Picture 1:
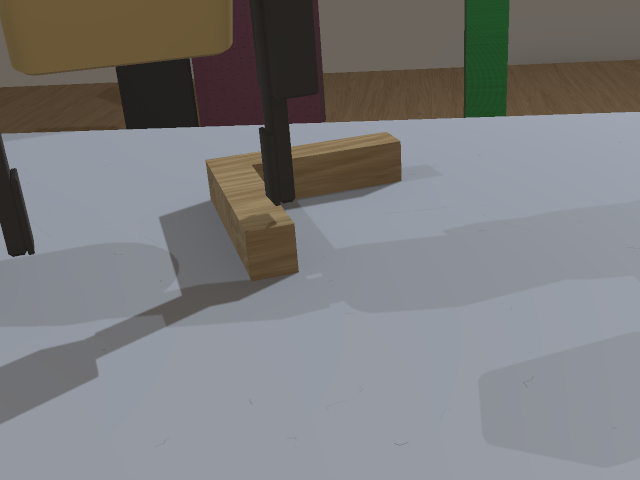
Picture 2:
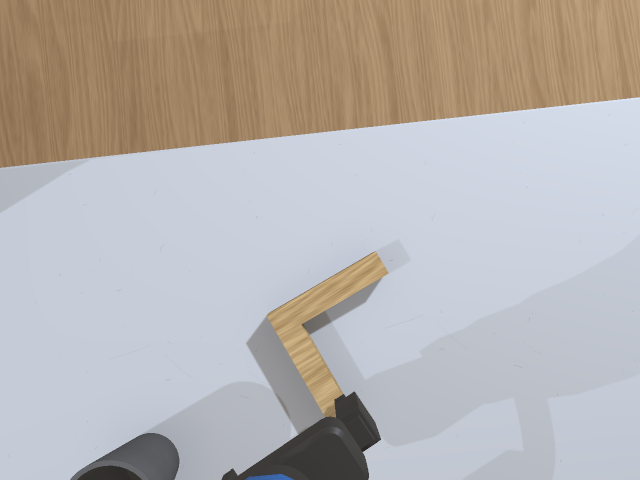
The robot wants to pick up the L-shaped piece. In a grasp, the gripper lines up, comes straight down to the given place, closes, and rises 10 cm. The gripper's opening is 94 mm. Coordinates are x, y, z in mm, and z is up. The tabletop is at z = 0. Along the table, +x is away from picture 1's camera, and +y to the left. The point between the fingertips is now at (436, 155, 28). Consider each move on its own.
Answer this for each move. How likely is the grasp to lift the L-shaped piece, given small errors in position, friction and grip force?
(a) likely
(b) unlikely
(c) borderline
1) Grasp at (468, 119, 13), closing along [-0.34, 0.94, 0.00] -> a
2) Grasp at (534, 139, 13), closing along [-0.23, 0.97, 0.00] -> b
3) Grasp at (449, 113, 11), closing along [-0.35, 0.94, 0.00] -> a
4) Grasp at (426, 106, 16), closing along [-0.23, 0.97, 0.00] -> b
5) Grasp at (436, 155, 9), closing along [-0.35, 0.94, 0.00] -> b
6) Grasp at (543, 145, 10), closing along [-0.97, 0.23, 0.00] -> b
